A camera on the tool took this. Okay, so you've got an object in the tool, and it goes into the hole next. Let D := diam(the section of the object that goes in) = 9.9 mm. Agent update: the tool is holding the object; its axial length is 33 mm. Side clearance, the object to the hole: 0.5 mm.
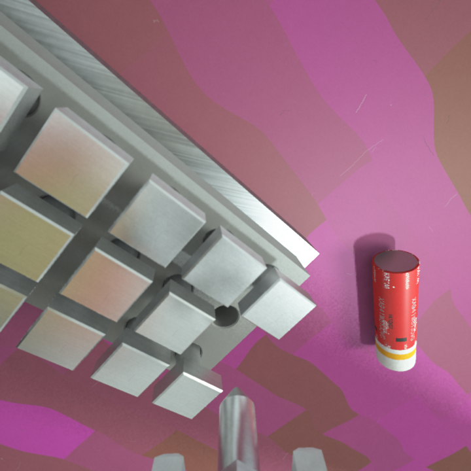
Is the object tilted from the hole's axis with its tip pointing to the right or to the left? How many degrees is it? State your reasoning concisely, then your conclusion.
Tip at (236, 389)
20 mm back along its center line: (238, 463)
If it were straight, that would be at (248, 464)
The difference has a component of 9.7 px to the left
At about 4.26 px/mm, that's 9.7 / 4.26 = 2.3 mm
Its rear end leans asin(2.3 / 20) = 7° that way, so its tip points to the right
=> right, 7 degrees

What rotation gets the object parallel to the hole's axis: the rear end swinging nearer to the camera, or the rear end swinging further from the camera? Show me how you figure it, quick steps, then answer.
If it were straight, the object would be seen about 53° from end-on
It's seen about 50° from end-on
Its rear end leans 53 - 50 = 3° nearer to the camera, so its tip points further from the camera
=> further

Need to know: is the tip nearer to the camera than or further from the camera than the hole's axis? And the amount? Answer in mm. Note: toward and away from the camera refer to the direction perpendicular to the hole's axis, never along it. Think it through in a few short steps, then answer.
Tip at (236, 389), hole at (224, 317)
Gap along the axis ≈ 32.0 mm
Pushed straight in, it lands at (225, 317)
Its miss has a component of 0.9 px further from the camera
Scale that way ≈ 1.96 px/mm
Offset = 0.9 / 1.96 = 0.5 mm
=> further, 0.5 mm
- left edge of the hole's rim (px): (211, 319)
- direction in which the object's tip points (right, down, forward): [-0.03, -0.38, 0.93]
